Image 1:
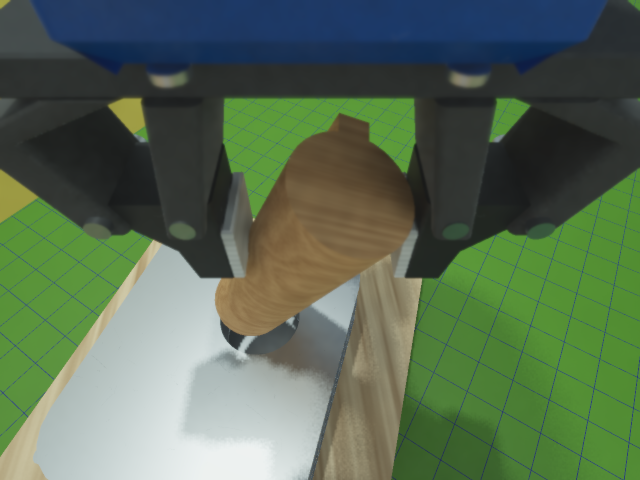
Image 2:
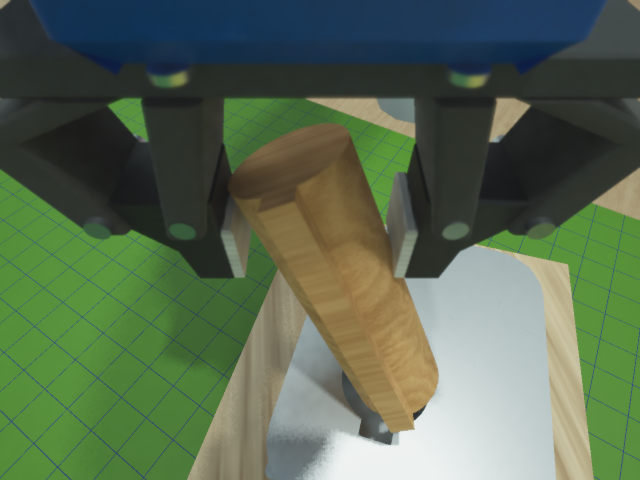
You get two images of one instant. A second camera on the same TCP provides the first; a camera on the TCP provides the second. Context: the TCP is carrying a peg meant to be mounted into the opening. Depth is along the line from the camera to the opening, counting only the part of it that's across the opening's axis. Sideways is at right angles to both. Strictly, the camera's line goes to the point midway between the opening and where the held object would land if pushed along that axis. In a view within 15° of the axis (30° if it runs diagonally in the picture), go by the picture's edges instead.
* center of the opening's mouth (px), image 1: (260, 316)
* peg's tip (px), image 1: (252, 299)
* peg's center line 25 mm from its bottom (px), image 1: (270, 279)
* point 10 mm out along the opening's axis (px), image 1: (256, 303)
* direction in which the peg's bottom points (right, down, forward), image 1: [-0.38, 0.37, 0.85]
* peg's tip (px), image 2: (396, 376)
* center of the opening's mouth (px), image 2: (385, 380)
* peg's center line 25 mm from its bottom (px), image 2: (372, 328)
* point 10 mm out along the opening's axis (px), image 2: (389, 370)
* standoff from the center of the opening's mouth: 10.0 mm
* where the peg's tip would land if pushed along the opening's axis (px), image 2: (391, 386)
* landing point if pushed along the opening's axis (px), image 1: (255, 312)
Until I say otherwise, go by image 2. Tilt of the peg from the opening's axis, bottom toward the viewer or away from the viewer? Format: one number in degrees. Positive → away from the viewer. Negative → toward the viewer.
-1
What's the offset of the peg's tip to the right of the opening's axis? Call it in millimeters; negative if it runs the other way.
2.5
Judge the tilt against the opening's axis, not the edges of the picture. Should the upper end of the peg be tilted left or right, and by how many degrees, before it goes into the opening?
Right, 26 degrees
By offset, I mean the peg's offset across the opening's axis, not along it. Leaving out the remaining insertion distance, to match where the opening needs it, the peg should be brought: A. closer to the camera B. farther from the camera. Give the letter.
B
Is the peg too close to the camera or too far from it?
Too close
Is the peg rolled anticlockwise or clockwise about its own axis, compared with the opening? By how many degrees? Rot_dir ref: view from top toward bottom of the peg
anticlockwise, 16 degrees
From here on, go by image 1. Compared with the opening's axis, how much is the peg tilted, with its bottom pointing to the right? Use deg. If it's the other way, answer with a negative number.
-16
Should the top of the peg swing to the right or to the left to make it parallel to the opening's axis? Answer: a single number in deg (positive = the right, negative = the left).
-16
